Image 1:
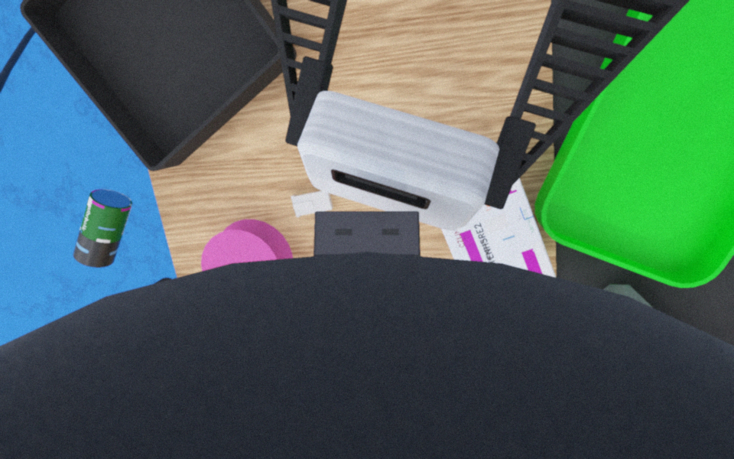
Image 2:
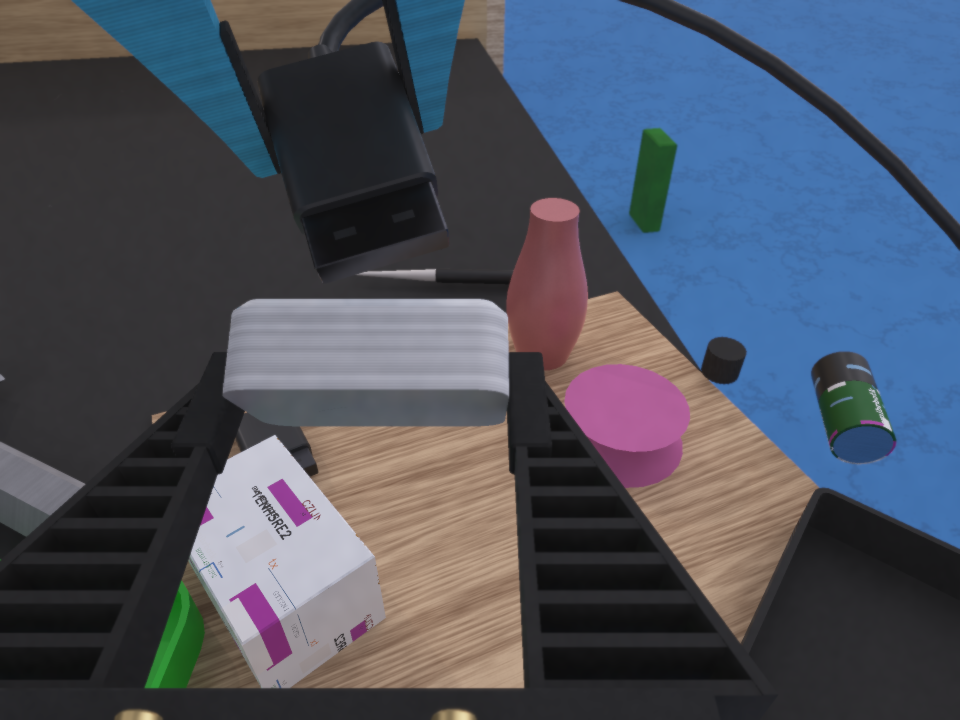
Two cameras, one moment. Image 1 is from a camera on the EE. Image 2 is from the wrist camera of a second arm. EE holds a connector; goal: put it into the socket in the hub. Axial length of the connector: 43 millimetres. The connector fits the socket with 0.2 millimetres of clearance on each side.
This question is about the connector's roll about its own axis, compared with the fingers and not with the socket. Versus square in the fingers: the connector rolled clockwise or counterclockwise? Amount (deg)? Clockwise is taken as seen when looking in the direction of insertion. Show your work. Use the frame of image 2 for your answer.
Across its tip, its midline runs from (318,277) to (449,238)
Square in the fingers, that would run from (318,277) to (449,238)
So it's rolled about 0°
Answer: 0 degrees

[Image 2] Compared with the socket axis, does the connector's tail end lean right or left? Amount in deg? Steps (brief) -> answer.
Tip at (384,257)
30 mm back along its center line: (343,128)
If it were straight, that would be at (391,120)
The difference has a component of 47.1 px left
At about 5.1 px/mm, that's 47.1 / 5.1 = 9.2 mm
Its tail end leans asin(9.2 / 30) = 18° that way, so its tip points right
Answer: 18 degrees left

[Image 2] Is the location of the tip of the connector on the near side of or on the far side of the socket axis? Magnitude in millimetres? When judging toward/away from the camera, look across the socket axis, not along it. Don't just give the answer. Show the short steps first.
Image 2: tip at (384,257), socket at (384,318)
Image 1: tip at (366,214), socket at (380,189)
Let g be the gap along the axis, d the offset away from image 2's camera, and s the offset to the right in image 2
s ≈ -0.5 mm
In image 2 it looks 11.3 mm out along the axis: 0.94 g - 0.35 d = 11.3
In image 1 it looks 6.9 mm out along the axis: 0.94 g + 0.32 d + 0.08 s = 6.9
Solving: g = 9.6 mm, d = -6.5 mm
Answer: 6.5 mm to the near side

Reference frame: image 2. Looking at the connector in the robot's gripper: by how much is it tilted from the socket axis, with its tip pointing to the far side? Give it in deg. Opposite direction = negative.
-4

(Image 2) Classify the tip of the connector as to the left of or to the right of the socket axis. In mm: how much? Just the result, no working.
0.5 mm left
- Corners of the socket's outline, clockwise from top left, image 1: (333,170), (427,199), (423,208), (335,180)
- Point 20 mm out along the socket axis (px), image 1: (356,259)
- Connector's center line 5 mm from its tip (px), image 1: (366,234)
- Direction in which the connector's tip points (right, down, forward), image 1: [0.00, -0.97, 0.23]
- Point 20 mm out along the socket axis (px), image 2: (388,225)
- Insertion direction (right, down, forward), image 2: [0.00, 0.96, -0.29]
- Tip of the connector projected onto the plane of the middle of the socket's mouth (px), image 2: (382,305)
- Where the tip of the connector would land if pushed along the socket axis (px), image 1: (378,180)

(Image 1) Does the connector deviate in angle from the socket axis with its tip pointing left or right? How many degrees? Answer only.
18 degrees left
